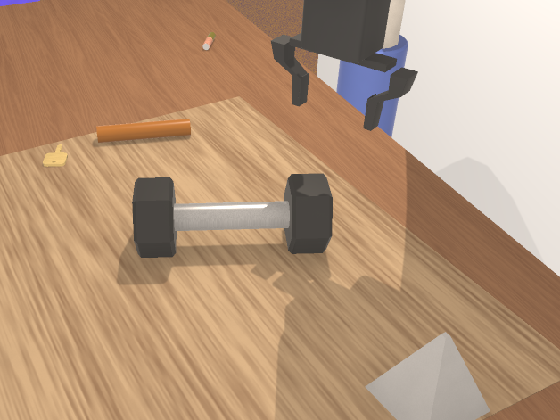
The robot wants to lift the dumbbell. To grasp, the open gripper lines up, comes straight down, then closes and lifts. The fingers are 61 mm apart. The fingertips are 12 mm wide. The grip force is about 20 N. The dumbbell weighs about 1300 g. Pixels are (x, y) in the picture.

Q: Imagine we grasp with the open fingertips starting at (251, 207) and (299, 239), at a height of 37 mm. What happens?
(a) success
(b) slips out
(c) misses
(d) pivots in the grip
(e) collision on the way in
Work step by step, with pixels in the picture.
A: Way in: a finger hits the dumbbell at (247, 204).
Answer: e
